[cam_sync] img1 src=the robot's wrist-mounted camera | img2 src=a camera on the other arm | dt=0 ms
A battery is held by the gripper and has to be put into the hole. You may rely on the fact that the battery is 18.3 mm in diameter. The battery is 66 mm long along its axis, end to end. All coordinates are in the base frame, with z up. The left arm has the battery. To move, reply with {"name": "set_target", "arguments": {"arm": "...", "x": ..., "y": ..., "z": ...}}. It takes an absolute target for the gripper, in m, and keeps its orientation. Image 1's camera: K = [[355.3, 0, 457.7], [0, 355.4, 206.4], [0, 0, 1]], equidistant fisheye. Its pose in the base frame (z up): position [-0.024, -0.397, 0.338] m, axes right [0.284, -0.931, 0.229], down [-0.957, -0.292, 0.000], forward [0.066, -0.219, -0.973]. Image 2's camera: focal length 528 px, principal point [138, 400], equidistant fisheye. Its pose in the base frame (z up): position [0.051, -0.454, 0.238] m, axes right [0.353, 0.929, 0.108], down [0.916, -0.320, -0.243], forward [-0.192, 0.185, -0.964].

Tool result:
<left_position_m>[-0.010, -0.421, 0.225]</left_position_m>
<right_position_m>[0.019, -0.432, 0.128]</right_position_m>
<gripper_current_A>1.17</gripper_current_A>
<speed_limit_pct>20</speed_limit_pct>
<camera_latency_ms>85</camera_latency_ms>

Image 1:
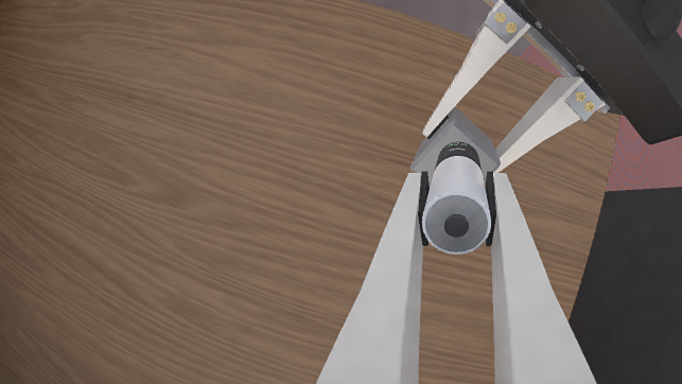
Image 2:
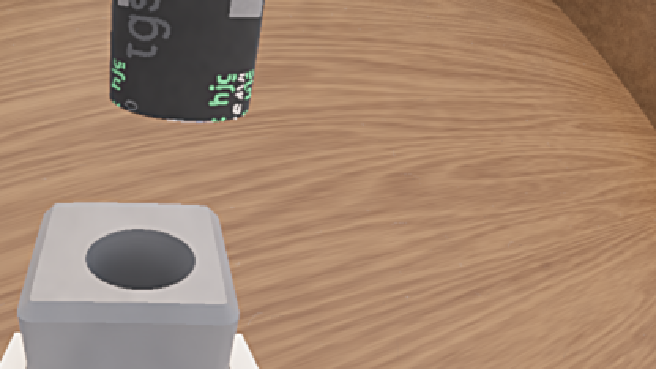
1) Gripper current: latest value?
1.17 A
